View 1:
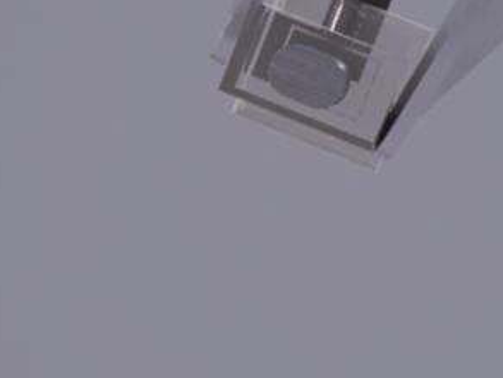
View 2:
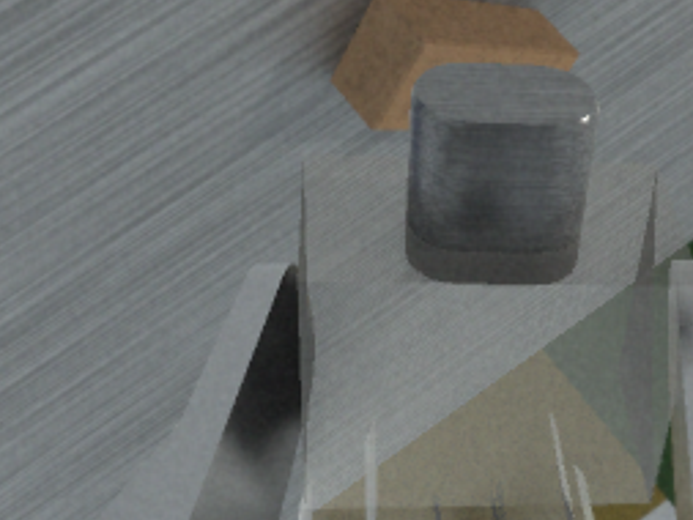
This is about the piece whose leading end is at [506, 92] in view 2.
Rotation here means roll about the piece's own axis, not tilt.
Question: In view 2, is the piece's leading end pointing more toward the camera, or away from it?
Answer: Toward

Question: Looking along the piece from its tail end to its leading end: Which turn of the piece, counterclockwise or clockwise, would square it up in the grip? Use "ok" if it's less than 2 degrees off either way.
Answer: Counterclockwise
